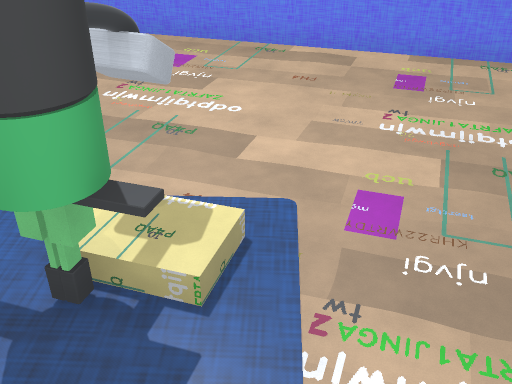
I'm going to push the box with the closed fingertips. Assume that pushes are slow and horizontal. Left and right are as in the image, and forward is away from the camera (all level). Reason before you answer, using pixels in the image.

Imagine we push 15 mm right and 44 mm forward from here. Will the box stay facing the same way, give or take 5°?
Center of mass: (151, 239)
Path: (73, 293) to (113, 250)
Looking along the push, its line passes 24 mm left of the center of mass.
Pushing on the left turns it clockwise.
Answer: No
